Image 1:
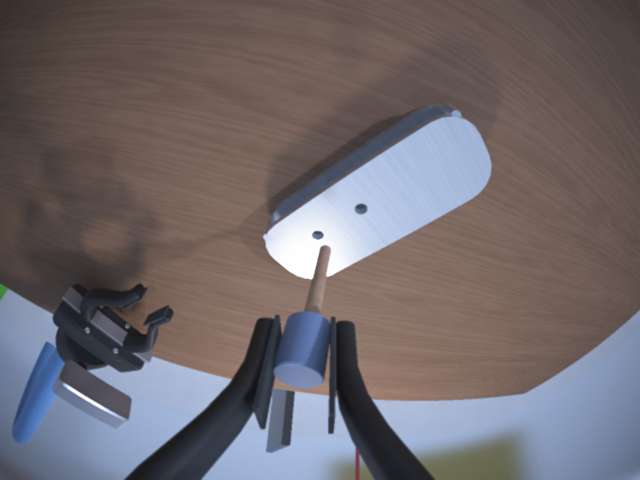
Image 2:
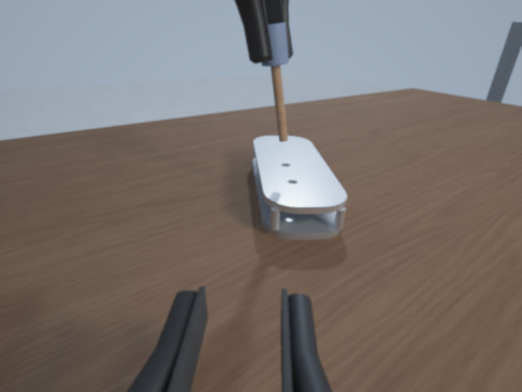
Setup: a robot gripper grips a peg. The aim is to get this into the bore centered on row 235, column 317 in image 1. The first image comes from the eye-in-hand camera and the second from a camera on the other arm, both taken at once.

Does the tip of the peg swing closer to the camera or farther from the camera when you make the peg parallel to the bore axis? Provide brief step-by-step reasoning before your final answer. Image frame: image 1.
If it were straight, the peg would be seen about 44° from end-on
It's seen about 36° from end-on
Its rear end leans 44 - 36 = 8° closer to the camera, so its tip points farther from the camera
Answer: Closer
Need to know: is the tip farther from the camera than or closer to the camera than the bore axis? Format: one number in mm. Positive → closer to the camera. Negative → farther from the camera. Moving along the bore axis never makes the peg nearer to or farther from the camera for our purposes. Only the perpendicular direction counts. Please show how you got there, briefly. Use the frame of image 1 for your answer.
Image 1: tip at (325, 249), bore at (317, 235)
Image 2: tip at (283, 140), bore at (292, 181)
Let g be the gap along the axis, d the offset away from image 1's camera, and s the offset to the right in image 1
s ≈ 4.0 mm
In image 1 it looks 6.1 mm out along the axis: 0.65 g + 0.76 d - 0.02 s = 6.1
In image 2 it looks 24.2 mm out along the axis: 0.91 g - 0.2 d + 0.35 s = 24.2
Solving: g = 22.6 mm, d = -11.2 mm
Answer: 11.2
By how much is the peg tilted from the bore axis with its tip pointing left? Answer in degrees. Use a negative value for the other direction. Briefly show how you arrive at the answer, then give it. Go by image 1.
Tip at (325, 249)
50 mm back along its center line: (305, 342)
If it were straight, that would be at (321, 355)
The difference has a component of 16.5 px left
At about 3.17 px/mm, that's 16.5 / 3.17 = 5.2 mm
Its rear end leans asin(5.2 / 50) = 6° that way, so its tip points right
Answer: -6
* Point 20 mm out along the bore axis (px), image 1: (315, 262)
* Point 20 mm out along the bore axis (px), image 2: (295, 150)
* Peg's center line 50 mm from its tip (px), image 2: (273, 50)
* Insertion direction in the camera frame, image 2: [-0.04, 0.89, 0.45]
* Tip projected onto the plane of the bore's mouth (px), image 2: (280, 174)
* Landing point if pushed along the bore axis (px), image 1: (326, 218)
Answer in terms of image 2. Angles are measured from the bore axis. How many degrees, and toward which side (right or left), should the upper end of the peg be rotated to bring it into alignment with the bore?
10° to the right
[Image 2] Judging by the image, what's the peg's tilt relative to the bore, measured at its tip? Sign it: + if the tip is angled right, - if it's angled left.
10°
